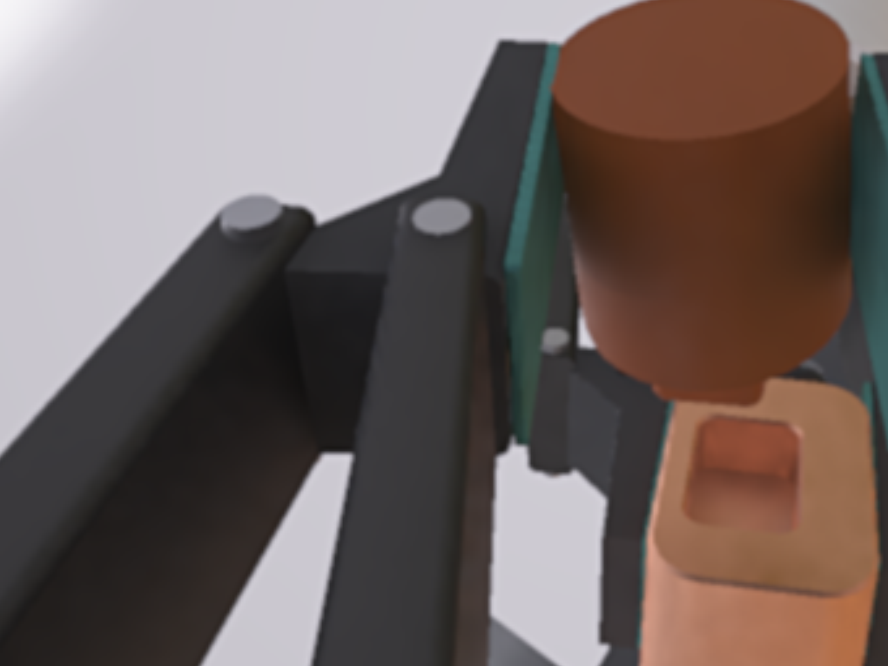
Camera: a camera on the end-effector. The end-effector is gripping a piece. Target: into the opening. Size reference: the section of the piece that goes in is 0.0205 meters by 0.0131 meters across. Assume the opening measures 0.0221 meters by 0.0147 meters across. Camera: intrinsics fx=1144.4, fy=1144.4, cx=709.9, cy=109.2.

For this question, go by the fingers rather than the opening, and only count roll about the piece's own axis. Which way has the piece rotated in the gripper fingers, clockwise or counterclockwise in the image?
Clockwise

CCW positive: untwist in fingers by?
+12°

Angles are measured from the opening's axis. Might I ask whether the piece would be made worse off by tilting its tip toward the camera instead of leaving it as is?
No

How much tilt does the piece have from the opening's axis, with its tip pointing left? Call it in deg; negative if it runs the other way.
-7

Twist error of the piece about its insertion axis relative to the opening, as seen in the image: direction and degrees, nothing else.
clockwise 5°

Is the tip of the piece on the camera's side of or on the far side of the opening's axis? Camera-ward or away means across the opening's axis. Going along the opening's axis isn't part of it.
Camera's side

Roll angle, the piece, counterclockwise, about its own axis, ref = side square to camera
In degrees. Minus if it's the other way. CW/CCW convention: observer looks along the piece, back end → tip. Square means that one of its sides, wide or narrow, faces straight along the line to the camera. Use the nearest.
-13
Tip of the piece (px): (721, 347)
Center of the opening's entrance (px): (745, 469)
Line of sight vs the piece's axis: 49°
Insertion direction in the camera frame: [-0.07, 0.92, 0.37]
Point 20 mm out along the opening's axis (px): (757, 345)
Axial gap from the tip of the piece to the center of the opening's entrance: 24 mm
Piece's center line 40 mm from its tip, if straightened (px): (747, 38)
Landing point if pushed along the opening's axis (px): (707, 505)
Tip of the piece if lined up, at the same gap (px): (760, 317)
